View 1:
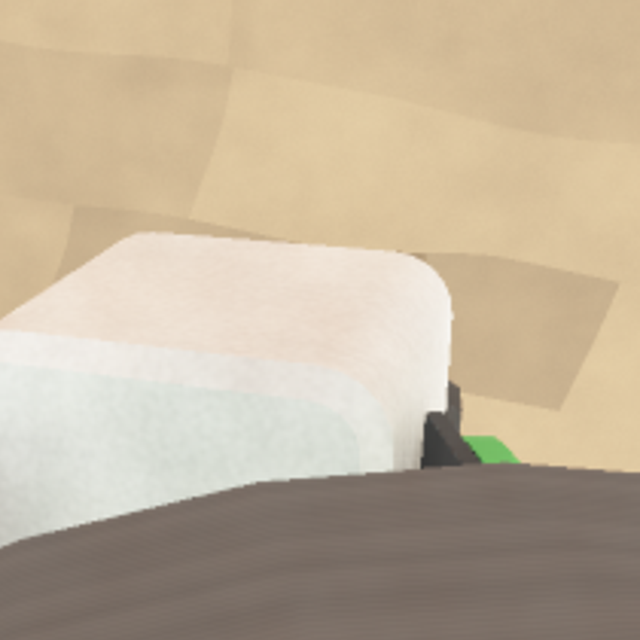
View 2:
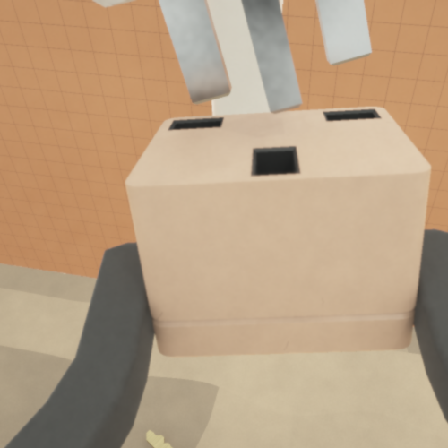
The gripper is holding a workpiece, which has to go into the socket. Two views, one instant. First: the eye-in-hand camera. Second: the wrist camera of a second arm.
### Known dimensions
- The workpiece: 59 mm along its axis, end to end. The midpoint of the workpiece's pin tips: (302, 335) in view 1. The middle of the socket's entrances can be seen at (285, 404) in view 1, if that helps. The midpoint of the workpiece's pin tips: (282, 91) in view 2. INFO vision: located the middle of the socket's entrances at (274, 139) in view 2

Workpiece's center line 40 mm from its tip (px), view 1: (210, 455)
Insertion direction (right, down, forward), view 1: [0.19, -0.28, 0.94]
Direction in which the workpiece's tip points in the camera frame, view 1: [0.38, -0.25, 0.89]
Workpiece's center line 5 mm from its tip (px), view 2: (274, 55)
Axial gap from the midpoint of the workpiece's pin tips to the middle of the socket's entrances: 3.5 mm
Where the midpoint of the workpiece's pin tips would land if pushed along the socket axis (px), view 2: (283, 116)
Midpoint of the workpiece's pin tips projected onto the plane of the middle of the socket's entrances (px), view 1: (302, 326)
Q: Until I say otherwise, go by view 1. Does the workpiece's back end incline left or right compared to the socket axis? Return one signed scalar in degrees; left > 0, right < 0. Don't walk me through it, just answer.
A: 12
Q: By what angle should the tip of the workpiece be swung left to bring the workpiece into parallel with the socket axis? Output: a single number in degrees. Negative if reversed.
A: 12
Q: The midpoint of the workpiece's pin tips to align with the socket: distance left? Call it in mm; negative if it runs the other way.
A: 1.6
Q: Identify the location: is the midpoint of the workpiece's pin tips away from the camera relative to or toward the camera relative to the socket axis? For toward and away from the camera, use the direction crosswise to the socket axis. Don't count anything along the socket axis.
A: Toward
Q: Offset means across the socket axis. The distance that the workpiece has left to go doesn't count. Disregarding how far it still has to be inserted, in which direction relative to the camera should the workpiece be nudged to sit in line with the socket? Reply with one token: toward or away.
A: away
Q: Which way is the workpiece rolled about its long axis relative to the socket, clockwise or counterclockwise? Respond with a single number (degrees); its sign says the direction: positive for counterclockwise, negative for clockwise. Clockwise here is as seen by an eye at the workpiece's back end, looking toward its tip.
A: 1
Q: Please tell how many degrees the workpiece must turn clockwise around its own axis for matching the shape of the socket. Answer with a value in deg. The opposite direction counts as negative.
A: 1
